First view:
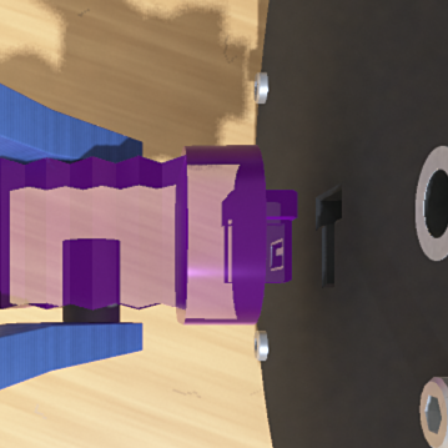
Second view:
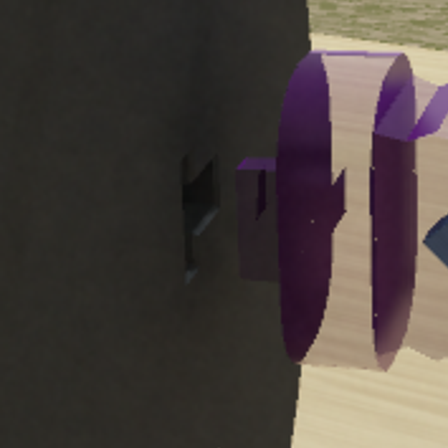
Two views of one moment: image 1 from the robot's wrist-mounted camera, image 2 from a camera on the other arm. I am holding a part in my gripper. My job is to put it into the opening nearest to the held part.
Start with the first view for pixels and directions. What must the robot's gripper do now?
It's lined up and straight, so push it straight in.
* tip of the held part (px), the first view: (288, 239)
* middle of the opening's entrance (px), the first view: (327, 239)
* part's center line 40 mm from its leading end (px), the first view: (28, 241)
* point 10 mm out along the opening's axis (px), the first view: (260, 239)
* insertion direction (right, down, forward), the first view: [1.00, 0.00, -0.08]
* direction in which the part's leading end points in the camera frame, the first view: [1.00, 0.00, -0.08]
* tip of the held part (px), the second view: (251, 204)
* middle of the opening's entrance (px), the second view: (201, 201)
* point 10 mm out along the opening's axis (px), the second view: (287, 206)
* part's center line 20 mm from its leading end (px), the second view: (428, 214)
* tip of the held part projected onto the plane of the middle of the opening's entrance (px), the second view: (201, 201)
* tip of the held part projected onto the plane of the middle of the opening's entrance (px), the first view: (327, 239)
